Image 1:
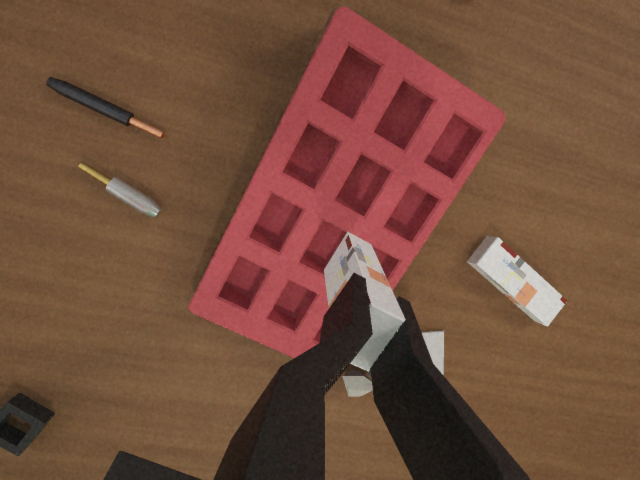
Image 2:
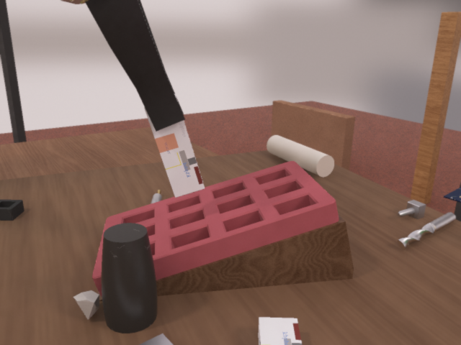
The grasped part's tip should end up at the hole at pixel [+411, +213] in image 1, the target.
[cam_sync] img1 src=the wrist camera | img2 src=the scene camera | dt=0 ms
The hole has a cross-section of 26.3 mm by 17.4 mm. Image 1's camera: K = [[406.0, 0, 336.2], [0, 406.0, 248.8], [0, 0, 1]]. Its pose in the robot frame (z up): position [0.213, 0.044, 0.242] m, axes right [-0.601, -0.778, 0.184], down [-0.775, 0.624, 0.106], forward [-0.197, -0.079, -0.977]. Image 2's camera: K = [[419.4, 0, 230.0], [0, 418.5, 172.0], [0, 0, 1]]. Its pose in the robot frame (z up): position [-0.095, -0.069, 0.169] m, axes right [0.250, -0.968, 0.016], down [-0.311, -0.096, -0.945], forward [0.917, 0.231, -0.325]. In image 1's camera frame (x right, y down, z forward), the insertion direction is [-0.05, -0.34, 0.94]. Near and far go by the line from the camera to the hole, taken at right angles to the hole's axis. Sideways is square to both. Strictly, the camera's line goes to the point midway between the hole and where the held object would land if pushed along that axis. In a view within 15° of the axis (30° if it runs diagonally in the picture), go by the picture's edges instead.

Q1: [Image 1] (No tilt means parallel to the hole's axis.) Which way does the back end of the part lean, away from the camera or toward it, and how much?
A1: Away from the camera, 2 degrees.

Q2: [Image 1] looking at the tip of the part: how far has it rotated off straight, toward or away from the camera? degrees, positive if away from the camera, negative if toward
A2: -2°

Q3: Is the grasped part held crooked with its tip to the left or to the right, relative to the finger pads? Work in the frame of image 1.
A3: Left

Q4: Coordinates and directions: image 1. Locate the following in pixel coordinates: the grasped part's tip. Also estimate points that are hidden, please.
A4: [347, 256]

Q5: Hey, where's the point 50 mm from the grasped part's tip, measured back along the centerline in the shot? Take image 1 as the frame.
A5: [362, 310]

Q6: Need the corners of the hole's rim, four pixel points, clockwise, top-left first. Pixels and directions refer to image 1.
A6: [411, 183], [439, 199], [411, 243], [383, 227]

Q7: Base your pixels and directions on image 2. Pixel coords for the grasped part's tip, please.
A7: [189, 190]

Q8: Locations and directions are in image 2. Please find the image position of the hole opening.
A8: [242, 219]

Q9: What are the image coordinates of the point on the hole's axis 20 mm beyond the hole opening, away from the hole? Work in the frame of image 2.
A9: [235, 194]

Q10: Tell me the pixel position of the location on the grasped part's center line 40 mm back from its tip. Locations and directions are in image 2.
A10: [172, 139]

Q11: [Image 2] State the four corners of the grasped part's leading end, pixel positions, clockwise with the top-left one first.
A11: [175, 191], [202, 182], [204, 189], [176, 197]

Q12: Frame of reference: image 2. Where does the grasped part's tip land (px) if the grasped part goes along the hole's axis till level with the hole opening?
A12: [198, 218]

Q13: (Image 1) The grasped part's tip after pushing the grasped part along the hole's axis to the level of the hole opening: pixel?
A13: [343, 240]

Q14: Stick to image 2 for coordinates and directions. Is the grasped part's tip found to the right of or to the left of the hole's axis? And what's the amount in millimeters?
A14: Left, 29.7 mm

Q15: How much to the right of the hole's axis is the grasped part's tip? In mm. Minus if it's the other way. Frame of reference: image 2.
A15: -29.7
